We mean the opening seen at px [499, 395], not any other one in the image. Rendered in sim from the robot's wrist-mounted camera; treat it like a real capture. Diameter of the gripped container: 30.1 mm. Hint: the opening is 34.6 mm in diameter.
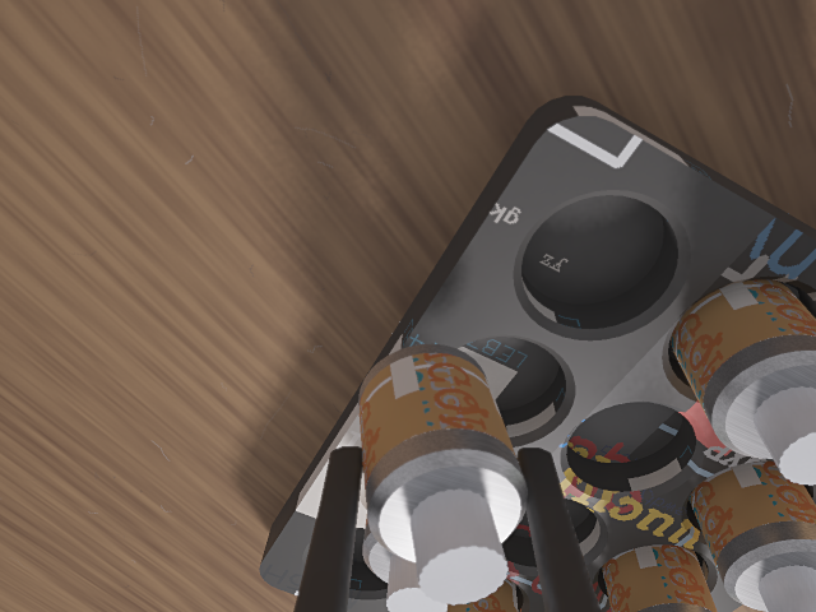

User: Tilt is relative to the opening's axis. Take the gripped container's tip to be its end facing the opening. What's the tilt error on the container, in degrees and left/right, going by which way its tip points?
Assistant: 10° left
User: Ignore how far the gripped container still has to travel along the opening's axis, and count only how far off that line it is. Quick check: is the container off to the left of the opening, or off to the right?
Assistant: It's off to the left.
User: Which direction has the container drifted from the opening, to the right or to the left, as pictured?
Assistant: It has drifted to the left.
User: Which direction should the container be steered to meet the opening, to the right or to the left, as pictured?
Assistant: It should be steered to the right.
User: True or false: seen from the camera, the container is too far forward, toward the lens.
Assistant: True
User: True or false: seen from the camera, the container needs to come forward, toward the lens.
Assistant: False
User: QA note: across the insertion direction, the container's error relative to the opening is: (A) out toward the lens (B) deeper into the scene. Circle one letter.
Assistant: A
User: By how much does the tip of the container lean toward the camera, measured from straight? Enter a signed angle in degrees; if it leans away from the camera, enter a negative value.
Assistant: -2°
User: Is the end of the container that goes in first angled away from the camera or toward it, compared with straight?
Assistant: away
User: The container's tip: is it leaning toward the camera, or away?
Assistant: away
